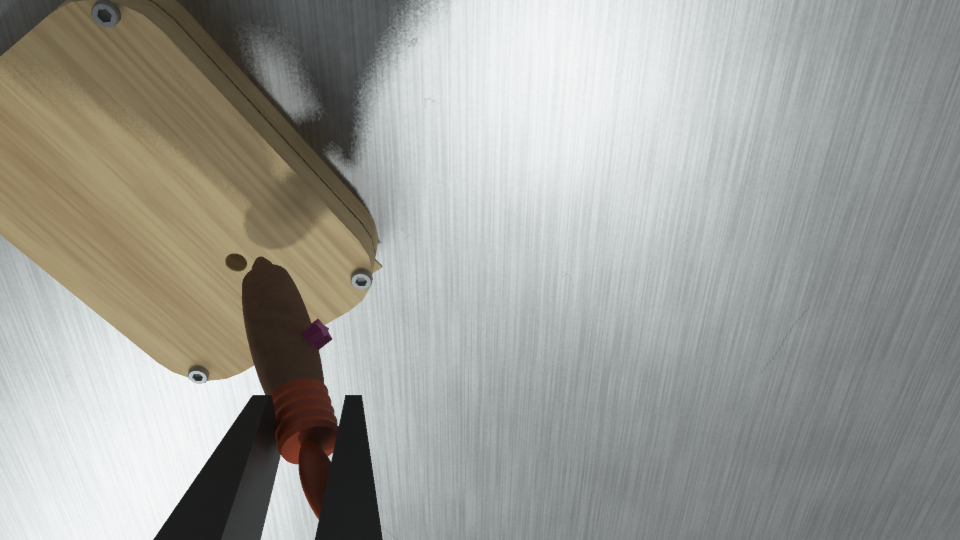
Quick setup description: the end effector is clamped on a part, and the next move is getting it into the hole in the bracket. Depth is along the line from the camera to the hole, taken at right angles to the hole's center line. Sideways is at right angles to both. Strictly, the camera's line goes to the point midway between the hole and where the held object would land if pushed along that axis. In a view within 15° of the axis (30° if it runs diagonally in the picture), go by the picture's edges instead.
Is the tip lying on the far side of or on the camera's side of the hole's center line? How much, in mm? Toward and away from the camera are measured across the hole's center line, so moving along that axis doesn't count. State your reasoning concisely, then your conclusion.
Tip at (260, 260), hole at (236, 262)
Gap along the axis ≈ 5.8 mm
Pushed straight in, it lands at (266, 243)
Its miss has a component of 27.6 px towards the camera
Scale that way ≈ 3.82 px/mm
Offset = 27.6 / 3.82 = 7.2 mm
Final answer: camera's side, 7.2 mm
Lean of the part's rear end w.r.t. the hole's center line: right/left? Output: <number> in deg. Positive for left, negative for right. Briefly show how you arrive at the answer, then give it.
Tip at (260, 260)
50 mm back along its center line: (314, 458)
If it were straight, that would be at (192, 449)
The difference has a component of 119.2 px right
At about 6.45 px/mm, that's 119.2 / 6.45 = 18.5 mm
Its rear end leans asin(18.5 / 50) = 22° that way, so its tip points left
Final answer: -22
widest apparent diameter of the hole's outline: 22 px
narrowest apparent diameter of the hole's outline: 17 px
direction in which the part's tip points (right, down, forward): [-0.35, -0.65, 0.68]
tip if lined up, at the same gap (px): (229, 278)
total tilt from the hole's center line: 22°
